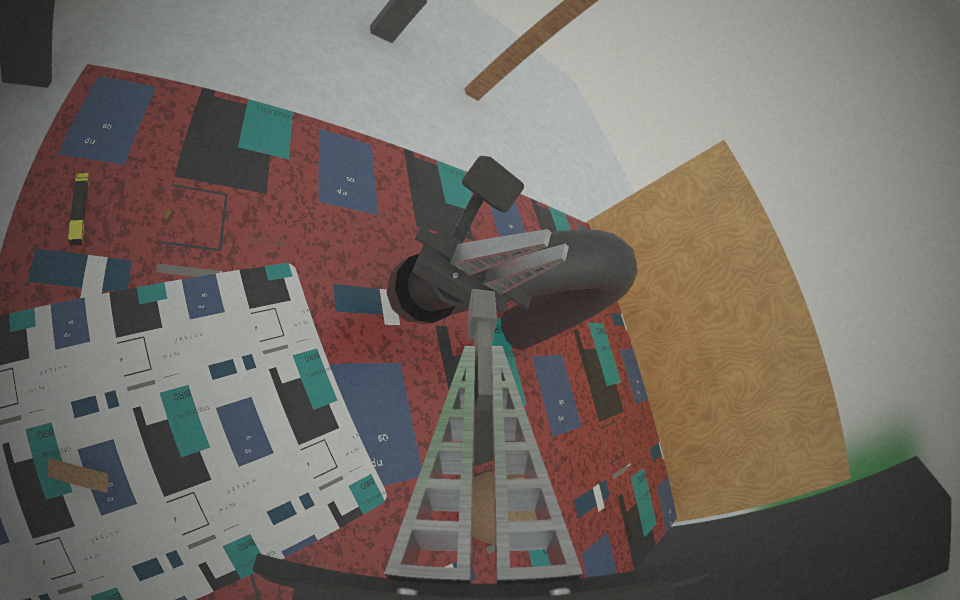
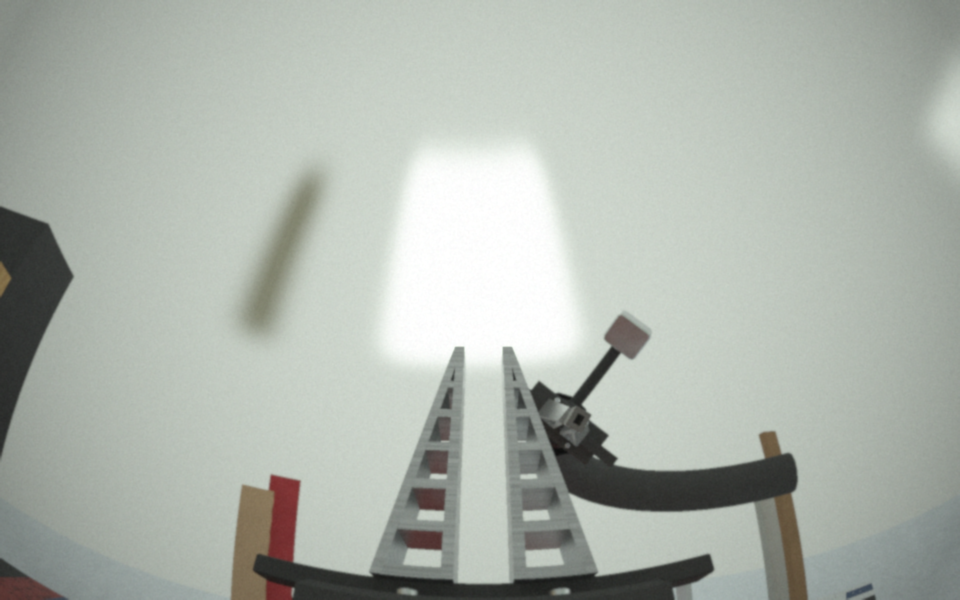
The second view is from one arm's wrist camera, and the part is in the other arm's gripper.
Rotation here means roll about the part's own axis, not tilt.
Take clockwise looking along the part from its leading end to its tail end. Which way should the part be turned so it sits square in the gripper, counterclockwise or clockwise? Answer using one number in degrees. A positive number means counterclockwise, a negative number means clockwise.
-9.1

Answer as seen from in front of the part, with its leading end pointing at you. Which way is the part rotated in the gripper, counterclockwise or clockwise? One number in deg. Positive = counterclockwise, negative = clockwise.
9.1
